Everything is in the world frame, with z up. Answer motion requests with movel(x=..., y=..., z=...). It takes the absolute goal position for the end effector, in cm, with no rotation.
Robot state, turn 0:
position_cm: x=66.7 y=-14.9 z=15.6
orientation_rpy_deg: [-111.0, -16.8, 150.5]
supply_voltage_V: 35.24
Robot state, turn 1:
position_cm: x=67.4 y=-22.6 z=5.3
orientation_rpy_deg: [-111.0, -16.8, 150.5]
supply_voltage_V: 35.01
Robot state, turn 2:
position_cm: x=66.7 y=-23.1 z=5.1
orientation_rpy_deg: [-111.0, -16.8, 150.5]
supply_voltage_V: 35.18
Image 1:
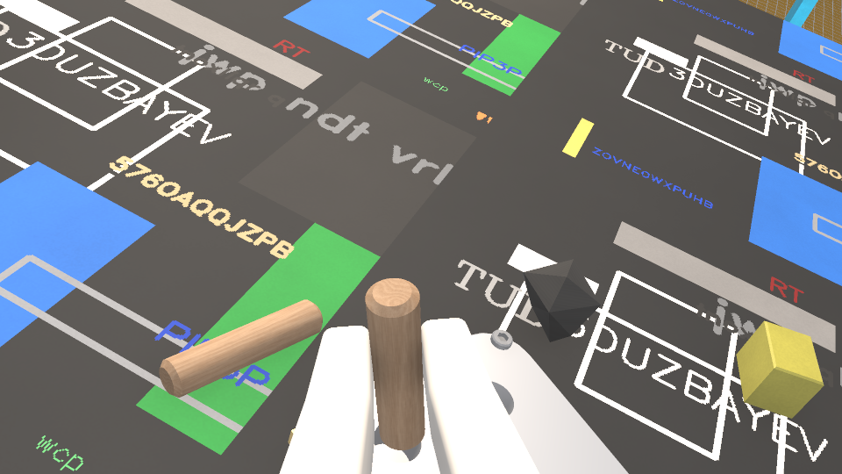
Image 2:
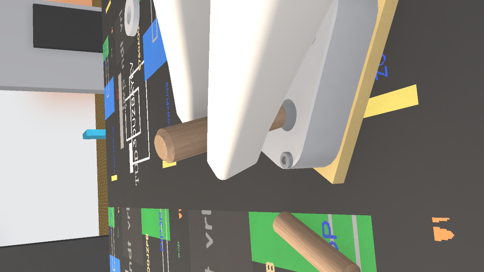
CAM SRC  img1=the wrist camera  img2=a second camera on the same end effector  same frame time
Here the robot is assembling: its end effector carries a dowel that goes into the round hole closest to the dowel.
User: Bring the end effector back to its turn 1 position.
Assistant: movel(x=67.4, y=-22.6, z=5.3)

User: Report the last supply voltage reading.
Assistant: 35.18 V

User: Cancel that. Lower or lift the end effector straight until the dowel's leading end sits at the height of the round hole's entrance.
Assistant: movel(x=66.7, y=-23.1, z=4.7)

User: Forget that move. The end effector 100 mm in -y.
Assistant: movel(x=66.7, y=-33.1, z=5.1)
